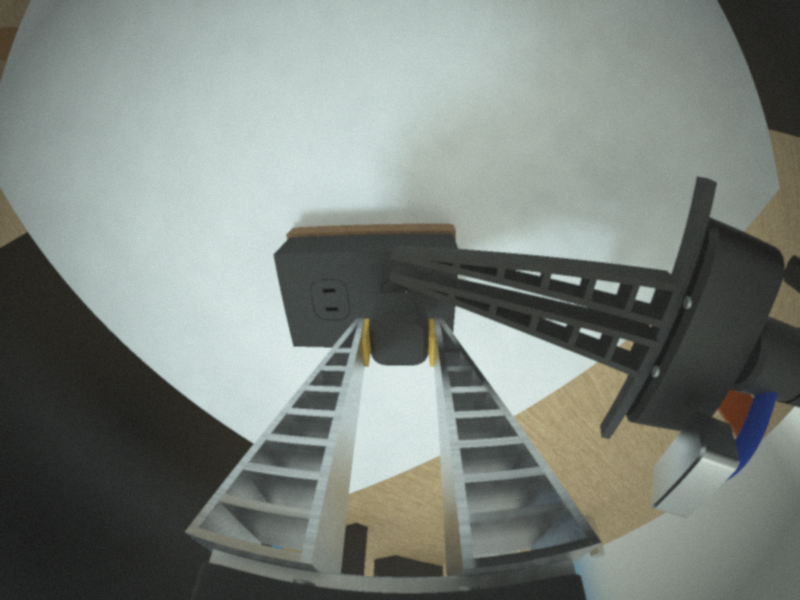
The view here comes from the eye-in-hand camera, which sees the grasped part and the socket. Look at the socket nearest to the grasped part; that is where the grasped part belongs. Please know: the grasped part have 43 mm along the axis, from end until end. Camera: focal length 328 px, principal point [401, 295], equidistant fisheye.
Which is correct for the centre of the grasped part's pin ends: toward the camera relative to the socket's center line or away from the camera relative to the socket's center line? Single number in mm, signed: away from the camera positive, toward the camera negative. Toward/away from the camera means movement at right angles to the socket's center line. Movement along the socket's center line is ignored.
-1

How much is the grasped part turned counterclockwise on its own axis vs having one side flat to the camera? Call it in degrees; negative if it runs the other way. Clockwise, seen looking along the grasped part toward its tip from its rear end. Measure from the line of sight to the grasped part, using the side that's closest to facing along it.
3
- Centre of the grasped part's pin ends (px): [400, 299]
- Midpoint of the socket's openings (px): [400, 300]
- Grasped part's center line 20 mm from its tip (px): [400, 318]
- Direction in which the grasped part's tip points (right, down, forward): [0.02, -0.49, 0.87]
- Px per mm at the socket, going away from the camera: 1.5
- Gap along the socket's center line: 0 mm
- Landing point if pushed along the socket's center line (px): [400, 299]
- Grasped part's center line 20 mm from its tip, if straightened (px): [400, 318]
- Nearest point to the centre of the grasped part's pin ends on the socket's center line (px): [400, 300]
